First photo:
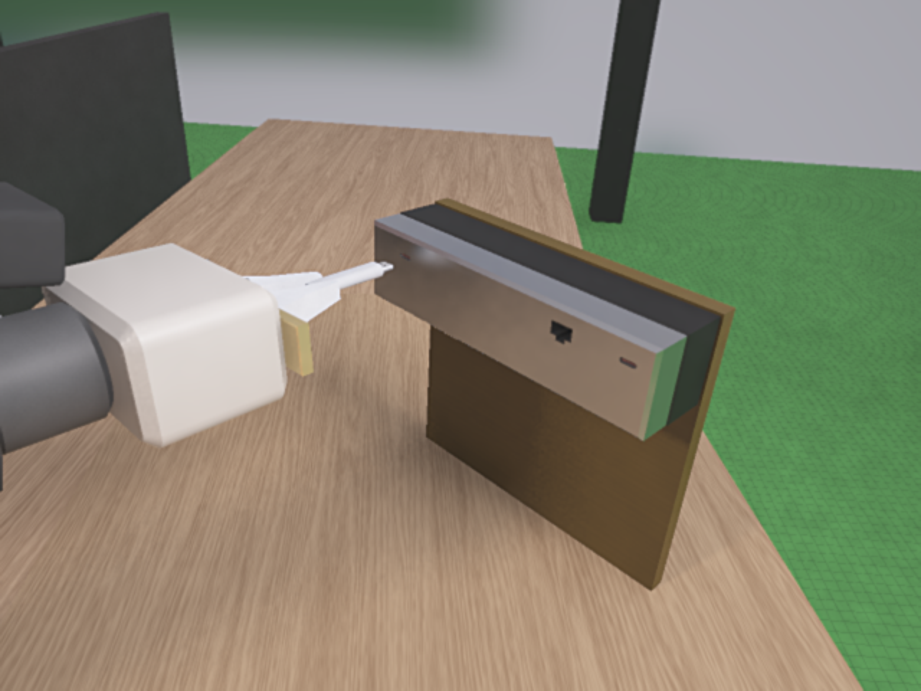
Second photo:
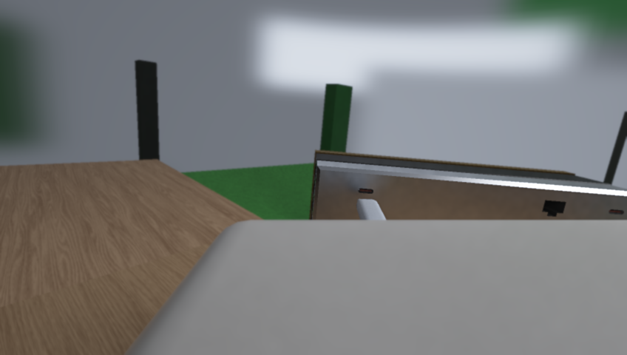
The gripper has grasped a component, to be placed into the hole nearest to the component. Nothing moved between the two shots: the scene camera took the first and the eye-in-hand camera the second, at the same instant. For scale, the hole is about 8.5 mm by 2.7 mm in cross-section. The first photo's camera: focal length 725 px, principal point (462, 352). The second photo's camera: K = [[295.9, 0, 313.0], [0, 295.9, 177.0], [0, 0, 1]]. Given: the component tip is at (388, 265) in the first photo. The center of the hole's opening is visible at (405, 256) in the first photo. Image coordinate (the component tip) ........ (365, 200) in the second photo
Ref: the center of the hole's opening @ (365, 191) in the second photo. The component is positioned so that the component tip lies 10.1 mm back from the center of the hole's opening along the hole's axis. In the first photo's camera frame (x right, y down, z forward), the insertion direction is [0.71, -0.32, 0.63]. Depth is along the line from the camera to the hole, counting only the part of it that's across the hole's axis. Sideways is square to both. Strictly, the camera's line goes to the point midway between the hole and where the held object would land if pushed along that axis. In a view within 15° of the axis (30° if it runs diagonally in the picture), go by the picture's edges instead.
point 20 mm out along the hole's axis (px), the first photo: (375, 266)
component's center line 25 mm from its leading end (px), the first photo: (348, 278)
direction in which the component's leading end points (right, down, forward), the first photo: [0.73, -0.33, 0.60]
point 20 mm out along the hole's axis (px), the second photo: (372, 201)
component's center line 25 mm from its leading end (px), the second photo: (372, 218)
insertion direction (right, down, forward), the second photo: [0.01, -0.22, 0.98]
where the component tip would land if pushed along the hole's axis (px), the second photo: (362, 195)
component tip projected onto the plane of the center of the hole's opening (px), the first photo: (403, 260)
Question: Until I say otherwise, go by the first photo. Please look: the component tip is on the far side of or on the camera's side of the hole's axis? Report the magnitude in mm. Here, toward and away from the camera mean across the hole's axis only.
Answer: far side, 2.8 mm
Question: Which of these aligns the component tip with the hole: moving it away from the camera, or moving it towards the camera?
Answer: towards
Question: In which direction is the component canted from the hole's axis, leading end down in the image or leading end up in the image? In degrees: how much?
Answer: up, 0.5°
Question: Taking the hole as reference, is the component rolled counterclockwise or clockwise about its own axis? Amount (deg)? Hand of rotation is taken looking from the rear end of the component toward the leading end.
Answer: counterclockwise, 4.8°
